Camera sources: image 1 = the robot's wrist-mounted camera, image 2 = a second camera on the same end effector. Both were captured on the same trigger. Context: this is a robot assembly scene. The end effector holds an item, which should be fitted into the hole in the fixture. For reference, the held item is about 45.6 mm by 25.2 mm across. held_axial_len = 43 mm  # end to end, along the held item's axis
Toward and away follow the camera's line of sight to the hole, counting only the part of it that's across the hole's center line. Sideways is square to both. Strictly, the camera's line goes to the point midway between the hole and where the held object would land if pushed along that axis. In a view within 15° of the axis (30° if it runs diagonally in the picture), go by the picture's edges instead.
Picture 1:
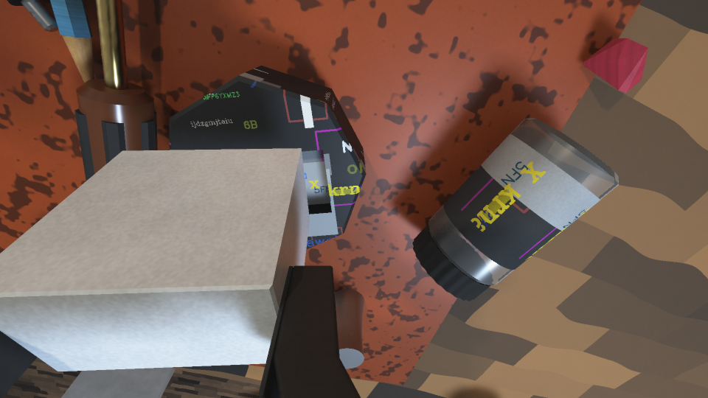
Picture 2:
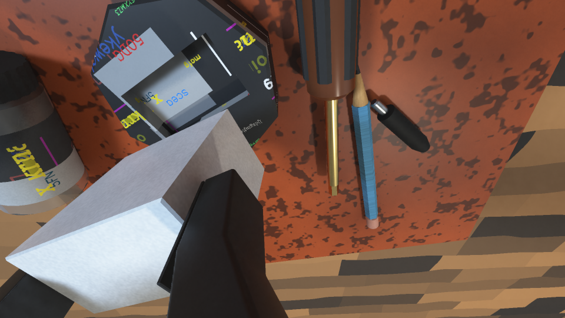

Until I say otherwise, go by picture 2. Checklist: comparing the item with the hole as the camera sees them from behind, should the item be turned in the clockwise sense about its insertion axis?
No
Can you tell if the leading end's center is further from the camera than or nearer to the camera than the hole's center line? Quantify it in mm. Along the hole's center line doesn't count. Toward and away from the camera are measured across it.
5.2 mm further
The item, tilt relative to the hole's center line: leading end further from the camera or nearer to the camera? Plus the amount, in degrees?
3° further
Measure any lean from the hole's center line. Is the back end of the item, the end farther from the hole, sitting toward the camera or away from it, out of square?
Toward the camera
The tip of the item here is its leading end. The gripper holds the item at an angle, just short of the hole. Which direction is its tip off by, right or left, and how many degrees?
Right, 7 degrees
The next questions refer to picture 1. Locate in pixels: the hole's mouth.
(267, 187)
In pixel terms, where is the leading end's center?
(226, 188)
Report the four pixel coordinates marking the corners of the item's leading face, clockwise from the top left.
(126, 151), (299, 149), (308, 218), (162, 221)
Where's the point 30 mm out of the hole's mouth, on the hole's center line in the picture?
(245, 232)
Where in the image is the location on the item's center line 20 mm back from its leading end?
(200, 238)
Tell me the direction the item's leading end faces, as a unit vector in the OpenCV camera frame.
[-0.04, -0.61, 0.79]
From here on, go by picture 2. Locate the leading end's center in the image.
(194, 162)
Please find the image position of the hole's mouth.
(185, 95)
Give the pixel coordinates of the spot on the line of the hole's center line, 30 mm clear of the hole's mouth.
(158, 132)
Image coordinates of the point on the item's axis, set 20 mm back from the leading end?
(169, 198)
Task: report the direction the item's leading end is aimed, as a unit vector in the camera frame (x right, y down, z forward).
[0.06, -0.53, 0.85]
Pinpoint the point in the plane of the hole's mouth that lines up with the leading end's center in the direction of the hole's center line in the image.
(212, 121)
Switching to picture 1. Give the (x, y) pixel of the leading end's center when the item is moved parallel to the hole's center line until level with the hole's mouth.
(254, 150)
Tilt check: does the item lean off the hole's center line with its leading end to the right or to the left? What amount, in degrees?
6° left
